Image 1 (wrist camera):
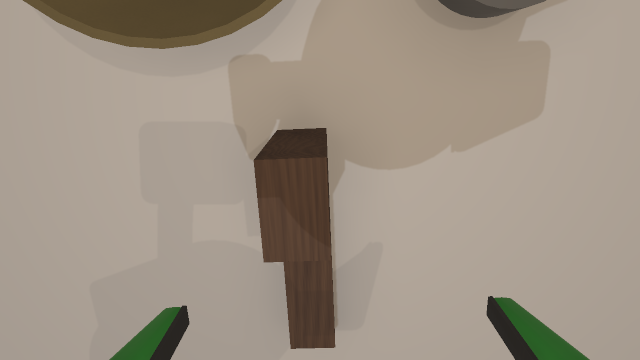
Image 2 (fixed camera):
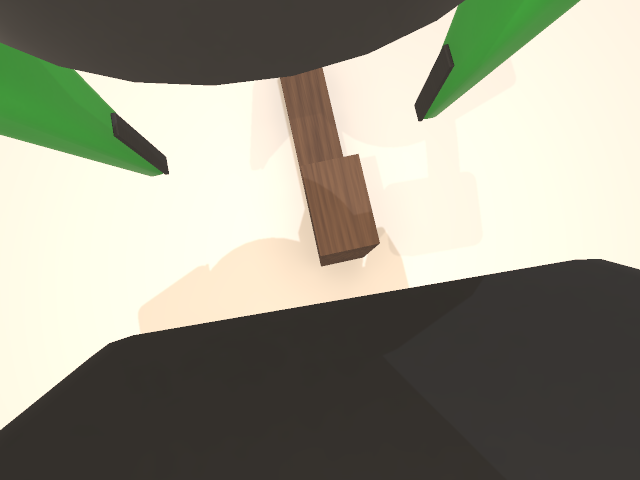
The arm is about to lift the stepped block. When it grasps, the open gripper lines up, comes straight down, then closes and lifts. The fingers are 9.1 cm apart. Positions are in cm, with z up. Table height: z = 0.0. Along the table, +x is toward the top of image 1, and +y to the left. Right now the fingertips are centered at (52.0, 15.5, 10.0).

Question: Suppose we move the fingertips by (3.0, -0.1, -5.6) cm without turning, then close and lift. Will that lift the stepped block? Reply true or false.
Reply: true

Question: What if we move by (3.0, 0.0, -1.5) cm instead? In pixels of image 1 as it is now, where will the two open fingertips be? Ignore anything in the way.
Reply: (195, 204) and (479, 193)

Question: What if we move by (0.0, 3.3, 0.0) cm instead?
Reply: (82, 312) and (376, 304)

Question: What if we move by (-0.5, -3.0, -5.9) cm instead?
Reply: (299, 243) and (499, 236)
